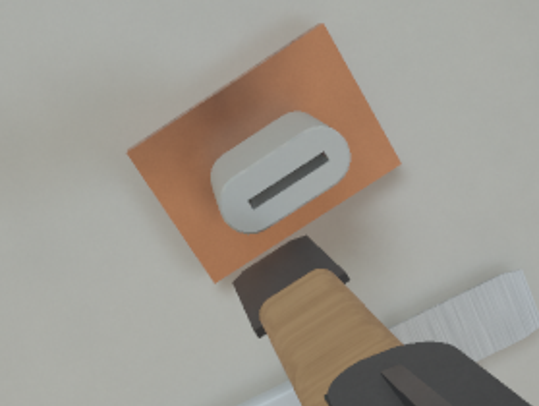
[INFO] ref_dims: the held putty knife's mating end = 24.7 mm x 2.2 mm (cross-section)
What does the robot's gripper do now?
Swing the held putty knife's back end 3 deg down in the image, pivoting on its tip. Move the held putty knife 6.3 mm right and 21.3 mm up in the image. Then push it straight in.
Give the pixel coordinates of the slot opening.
(288, 180)
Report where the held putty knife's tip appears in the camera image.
(267, 257)
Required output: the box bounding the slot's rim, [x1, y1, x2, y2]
[247, 151, 329, 210]
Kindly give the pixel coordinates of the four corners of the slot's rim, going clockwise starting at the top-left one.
(247, 200), (324, 151), (329, 160), (253, 210)
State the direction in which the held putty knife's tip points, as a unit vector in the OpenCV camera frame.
[-0.16, -0.30, 0.94]
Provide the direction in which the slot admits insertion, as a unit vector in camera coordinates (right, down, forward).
[-0.13, -0.35, 0.93]
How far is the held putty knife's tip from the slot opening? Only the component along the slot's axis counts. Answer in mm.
Can't tell exactly when looking along the axis: roughly 0 to 9 mm. A look from the side would settle it.
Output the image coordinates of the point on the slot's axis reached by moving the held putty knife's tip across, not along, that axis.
(289, 181)
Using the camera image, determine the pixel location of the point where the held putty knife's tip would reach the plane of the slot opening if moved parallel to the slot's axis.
(267, 255)
